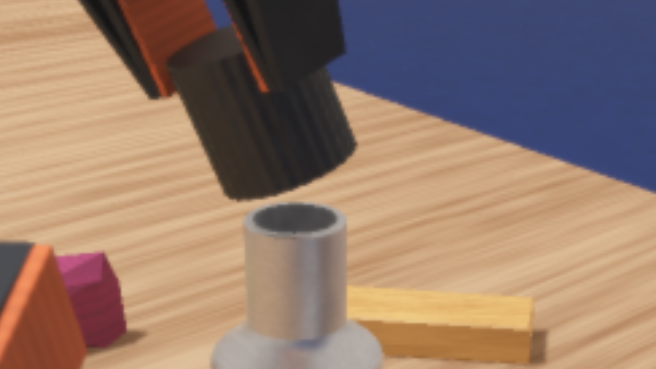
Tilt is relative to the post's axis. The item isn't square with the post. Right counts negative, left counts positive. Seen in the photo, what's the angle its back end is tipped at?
21°
